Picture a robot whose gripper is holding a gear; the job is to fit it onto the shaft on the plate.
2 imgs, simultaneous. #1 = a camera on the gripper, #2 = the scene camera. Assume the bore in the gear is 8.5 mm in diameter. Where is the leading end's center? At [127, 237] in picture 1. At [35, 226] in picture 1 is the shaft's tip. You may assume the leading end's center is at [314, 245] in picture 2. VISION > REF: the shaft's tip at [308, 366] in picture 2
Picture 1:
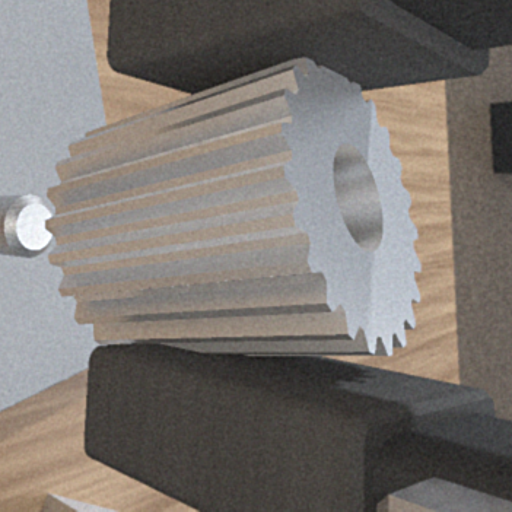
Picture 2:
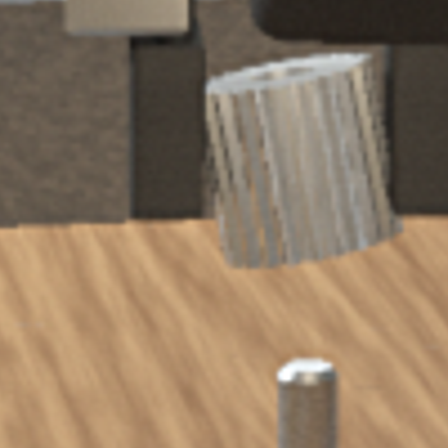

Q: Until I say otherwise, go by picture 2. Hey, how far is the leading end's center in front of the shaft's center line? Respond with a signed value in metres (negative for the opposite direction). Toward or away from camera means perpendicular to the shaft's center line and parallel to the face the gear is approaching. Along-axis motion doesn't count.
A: 0.0004
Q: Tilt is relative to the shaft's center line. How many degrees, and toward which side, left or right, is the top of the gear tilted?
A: 11 degrees, left
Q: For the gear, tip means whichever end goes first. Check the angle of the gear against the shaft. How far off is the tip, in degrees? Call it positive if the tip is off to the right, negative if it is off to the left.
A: +11°
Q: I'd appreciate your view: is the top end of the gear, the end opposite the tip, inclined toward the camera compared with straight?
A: No
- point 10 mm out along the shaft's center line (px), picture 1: [89, 229]
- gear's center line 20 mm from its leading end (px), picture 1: [319, 203]
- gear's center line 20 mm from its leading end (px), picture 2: [285, 96]
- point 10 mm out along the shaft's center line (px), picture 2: [308, 292]
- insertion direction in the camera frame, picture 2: [-0.04, 0.98, 0.19]
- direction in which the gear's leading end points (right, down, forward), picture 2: [0.16, 0.98, 0.15]
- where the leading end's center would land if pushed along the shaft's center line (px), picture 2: [313, 367]
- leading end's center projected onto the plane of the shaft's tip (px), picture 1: [32, 231]
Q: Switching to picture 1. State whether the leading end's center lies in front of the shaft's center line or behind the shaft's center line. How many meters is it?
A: in front, 0.0005 m
